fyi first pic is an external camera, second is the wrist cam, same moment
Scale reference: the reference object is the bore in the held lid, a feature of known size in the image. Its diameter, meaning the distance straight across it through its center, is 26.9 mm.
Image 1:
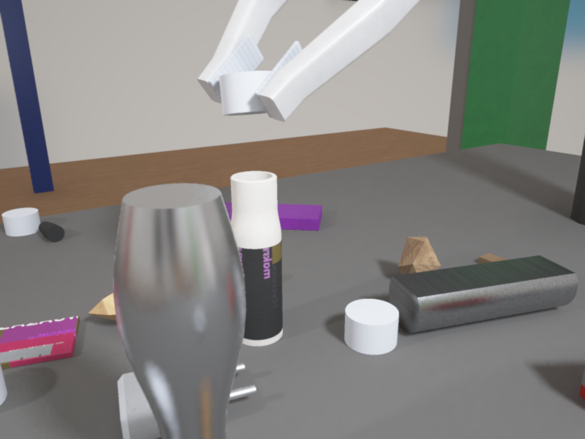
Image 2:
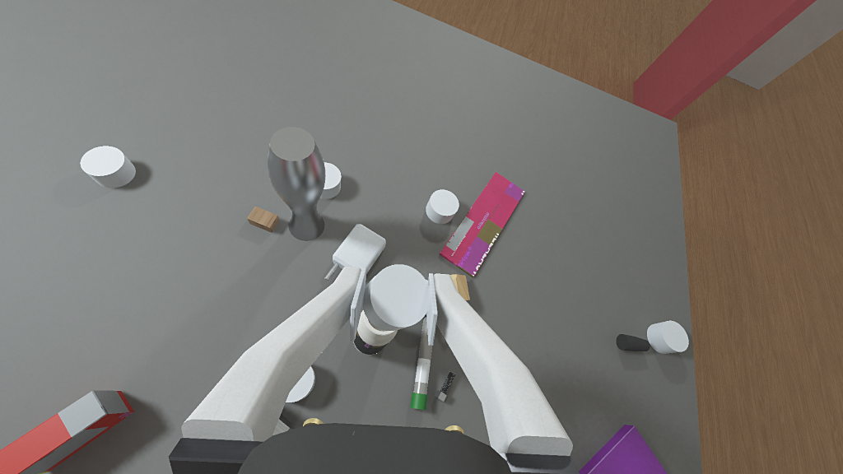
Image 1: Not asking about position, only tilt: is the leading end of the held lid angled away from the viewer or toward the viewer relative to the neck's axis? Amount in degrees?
Toward, 8°

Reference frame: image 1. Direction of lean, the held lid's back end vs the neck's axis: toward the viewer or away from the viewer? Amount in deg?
Away, 8°

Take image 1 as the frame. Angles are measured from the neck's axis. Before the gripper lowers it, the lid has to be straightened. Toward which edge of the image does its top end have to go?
Right

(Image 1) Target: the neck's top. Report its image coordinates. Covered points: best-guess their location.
x=253, y=176

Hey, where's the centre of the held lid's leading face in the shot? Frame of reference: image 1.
x=252, y=113

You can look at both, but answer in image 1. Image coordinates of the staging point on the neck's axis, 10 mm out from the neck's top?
x=253, y=157

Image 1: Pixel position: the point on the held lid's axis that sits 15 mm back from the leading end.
x=249, y=83

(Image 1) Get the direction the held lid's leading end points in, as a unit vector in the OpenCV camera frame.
[0.08, 0.98, 0.19]

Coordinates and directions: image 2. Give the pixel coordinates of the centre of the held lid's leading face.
x=390, y=301

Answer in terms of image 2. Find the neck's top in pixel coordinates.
x=383, y=314

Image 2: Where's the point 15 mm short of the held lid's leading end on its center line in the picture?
x=398, y=296

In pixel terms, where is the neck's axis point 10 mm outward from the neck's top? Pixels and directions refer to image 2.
x=385, y=311

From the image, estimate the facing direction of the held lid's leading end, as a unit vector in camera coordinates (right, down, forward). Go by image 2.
[-0.36, 0.33, 0.87]

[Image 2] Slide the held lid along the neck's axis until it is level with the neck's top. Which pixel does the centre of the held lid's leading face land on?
x=382, y=314

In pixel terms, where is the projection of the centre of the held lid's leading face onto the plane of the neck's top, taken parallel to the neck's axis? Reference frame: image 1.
x=254, y=176

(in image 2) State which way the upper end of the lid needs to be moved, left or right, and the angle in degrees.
Left, 8 degrees

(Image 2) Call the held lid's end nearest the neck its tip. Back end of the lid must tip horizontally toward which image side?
Left
